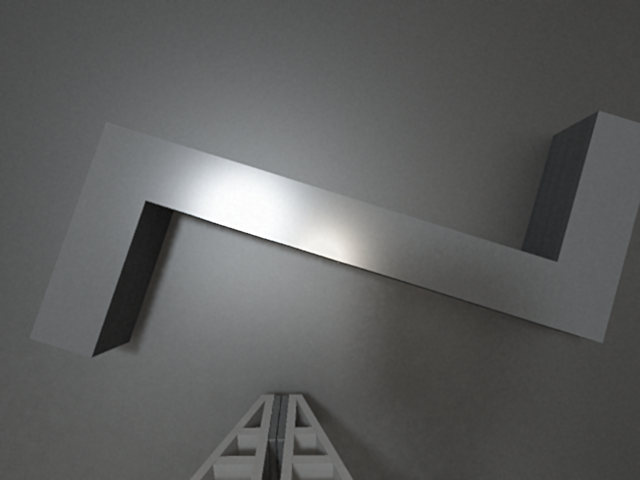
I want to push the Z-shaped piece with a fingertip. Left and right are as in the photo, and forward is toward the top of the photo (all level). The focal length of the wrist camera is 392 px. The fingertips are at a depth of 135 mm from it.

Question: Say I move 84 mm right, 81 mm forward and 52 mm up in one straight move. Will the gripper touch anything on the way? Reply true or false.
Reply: false
